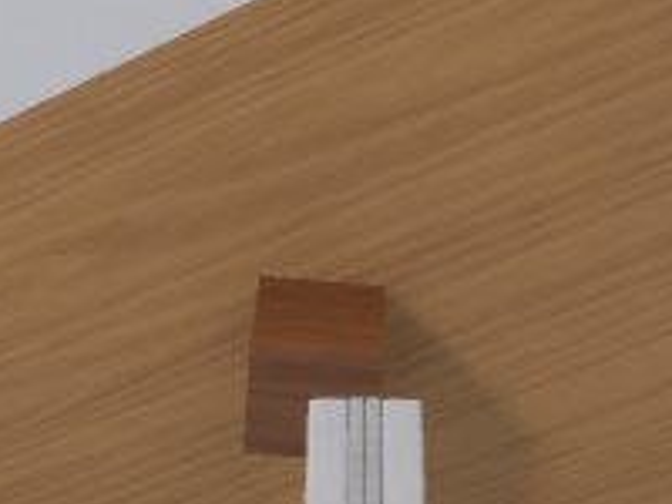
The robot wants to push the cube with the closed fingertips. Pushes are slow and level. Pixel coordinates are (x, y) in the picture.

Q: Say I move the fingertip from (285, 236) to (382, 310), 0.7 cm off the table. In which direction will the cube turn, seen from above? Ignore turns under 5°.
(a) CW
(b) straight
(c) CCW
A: a
